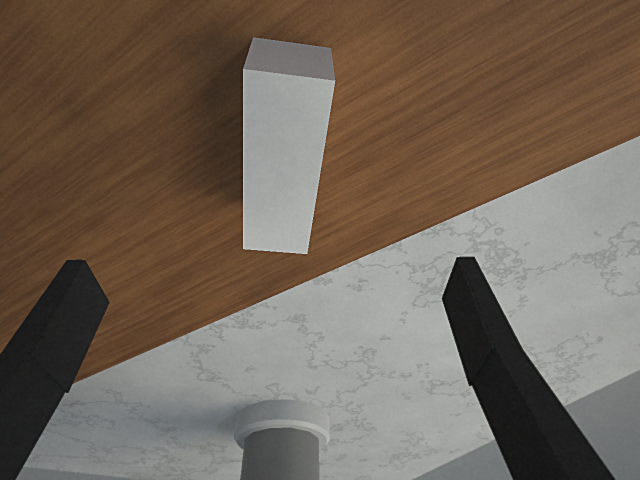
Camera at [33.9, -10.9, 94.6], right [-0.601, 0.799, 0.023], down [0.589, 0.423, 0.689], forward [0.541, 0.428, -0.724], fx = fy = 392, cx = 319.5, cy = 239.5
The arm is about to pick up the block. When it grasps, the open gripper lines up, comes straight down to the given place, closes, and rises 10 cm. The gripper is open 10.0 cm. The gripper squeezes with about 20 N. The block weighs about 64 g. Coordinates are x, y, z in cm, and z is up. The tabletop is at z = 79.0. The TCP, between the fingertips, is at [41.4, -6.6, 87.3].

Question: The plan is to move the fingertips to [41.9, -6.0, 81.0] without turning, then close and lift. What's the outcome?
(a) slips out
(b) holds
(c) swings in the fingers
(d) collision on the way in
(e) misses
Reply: b
